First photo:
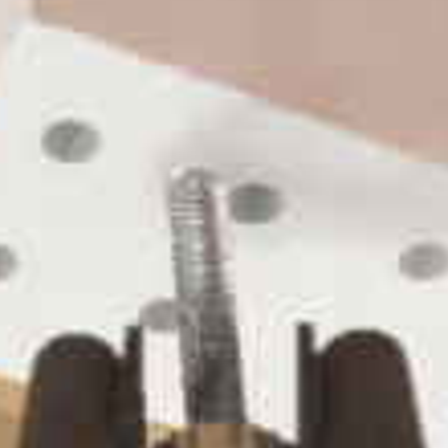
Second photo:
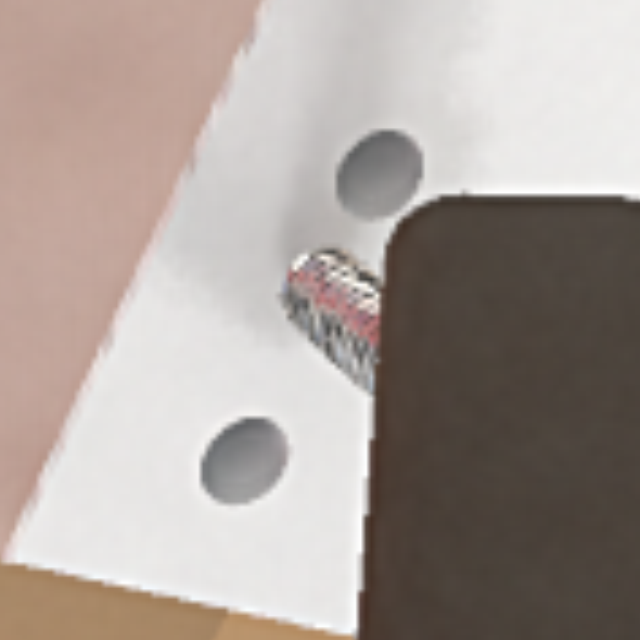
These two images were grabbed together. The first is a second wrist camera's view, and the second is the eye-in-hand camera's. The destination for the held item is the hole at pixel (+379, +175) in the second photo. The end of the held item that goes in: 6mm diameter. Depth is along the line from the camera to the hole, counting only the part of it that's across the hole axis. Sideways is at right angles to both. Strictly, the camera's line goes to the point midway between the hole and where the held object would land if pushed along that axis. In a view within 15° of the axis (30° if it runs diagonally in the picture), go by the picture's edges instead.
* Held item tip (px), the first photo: (195, 184)
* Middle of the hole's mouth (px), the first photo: (255, 204)
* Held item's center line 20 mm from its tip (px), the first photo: (209, 342)
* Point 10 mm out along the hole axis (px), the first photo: (257, 280)
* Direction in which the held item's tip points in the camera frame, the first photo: [-0.07, -0.81, 0.58]
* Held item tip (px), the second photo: (320, 287)
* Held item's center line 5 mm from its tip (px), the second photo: (354, 318)
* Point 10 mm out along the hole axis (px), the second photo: (451, 242)
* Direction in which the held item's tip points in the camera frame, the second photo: [-0.45, -0.22, 0.87]
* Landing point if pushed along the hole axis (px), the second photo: (309, 276)
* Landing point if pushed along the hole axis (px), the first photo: (195, 172)

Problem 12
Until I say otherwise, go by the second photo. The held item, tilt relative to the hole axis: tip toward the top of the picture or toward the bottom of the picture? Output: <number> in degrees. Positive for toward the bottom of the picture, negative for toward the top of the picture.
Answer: 2

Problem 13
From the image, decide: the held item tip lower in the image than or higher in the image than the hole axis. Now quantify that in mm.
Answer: Lower, 7.6 mm

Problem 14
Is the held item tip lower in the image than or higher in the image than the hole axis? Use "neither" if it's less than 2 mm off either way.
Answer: Lower
